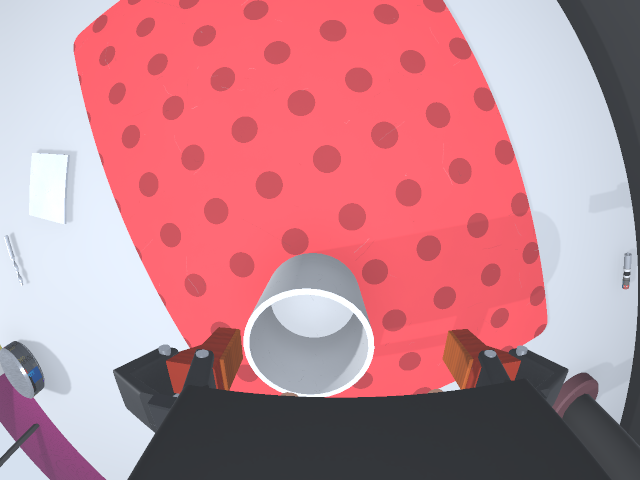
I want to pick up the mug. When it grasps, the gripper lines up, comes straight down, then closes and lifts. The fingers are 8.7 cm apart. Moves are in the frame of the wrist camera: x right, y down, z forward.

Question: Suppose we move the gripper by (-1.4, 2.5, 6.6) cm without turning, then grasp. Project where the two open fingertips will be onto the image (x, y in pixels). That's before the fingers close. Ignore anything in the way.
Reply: (248, 346) and (382, 349)

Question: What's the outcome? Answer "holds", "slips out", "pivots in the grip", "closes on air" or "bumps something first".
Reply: holds

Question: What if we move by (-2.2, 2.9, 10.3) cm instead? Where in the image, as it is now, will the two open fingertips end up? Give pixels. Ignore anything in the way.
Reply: (249, 334) and (362, 338)

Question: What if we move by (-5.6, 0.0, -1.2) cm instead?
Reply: (118, 339) and (315, 362)
